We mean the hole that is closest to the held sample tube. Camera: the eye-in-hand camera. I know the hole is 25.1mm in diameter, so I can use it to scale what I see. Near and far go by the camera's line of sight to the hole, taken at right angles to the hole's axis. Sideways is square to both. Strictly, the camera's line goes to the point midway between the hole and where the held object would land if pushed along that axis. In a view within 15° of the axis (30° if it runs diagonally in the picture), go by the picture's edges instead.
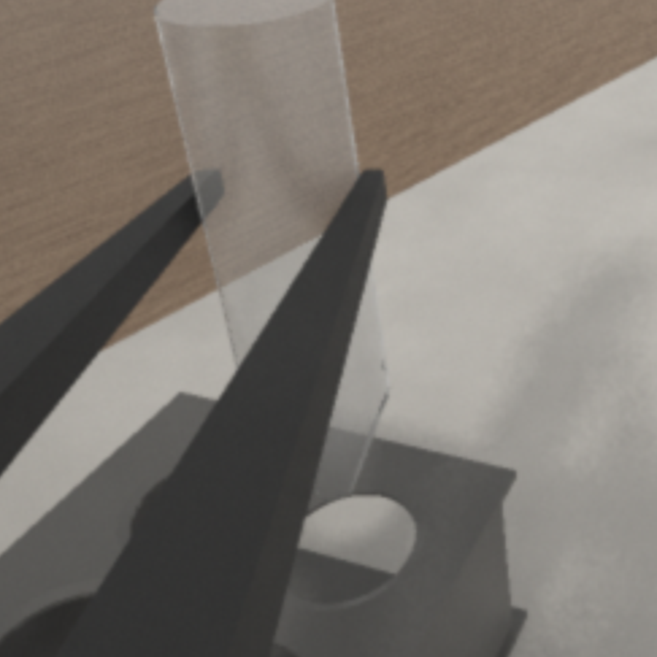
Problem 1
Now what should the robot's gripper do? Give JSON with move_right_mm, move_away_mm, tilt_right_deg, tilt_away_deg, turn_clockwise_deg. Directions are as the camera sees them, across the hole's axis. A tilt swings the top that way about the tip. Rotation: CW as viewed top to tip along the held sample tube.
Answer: {"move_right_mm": 0.0, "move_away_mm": -0.1, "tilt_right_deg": 0, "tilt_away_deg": 0, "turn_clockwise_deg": 0}
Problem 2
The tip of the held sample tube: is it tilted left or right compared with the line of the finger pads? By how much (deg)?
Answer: 0 deg
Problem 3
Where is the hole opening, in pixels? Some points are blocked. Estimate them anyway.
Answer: [347, 540]
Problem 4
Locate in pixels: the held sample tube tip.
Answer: [337, 488]
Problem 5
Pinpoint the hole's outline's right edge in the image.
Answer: [413, 517]
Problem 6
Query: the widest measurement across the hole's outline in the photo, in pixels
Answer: 147
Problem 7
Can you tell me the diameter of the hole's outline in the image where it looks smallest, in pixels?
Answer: 101
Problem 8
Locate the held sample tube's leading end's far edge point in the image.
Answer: [335, 477]
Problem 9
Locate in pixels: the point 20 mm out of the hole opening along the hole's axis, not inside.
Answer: [332, 461]
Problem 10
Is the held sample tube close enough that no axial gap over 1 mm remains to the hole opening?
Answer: No
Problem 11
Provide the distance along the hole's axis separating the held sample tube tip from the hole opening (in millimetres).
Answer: 13
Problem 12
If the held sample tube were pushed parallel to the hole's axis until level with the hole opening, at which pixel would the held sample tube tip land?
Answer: [346, 540]
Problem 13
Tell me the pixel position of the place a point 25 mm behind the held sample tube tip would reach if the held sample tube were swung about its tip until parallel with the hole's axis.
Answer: [317, 381]
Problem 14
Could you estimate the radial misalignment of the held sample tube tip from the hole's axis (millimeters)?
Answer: 0
